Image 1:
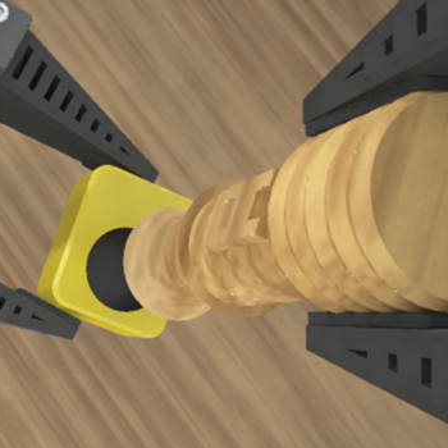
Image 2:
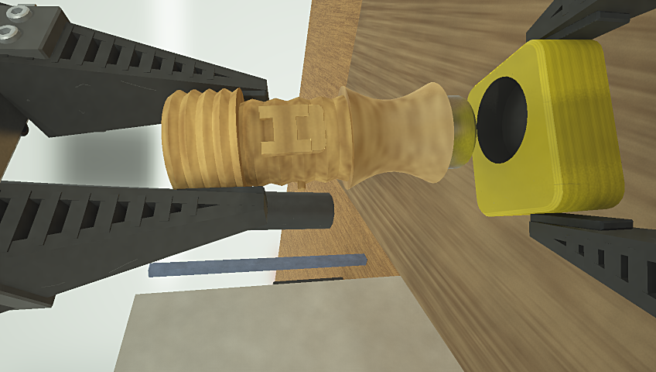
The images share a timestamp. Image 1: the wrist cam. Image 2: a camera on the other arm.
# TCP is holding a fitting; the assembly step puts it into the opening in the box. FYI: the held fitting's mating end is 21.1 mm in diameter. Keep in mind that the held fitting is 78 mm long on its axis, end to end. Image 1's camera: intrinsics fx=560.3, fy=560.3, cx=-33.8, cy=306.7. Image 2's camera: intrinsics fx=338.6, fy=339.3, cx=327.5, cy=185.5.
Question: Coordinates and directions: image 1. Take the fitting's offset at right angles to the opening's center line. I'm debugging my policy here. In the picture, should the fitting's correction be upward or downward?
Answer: Upward
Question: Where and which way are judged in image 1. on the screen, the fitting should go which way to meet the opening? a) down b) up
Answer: b
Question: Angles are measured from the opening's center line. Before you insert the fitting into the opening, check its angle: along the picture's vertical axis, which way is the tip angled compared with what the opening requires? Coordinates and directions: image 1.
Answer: Down
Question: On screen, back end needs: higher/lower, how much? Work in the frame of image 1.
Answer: Lower, 3°
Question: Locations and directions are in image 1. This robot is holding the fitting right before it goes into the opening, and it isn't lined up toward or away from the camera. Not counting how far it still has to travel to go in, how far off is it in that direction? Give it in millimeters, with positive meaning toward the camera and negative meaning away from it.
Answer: -5 mm
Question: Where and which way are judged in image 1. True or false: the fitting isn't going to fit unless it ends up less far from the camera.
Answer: True
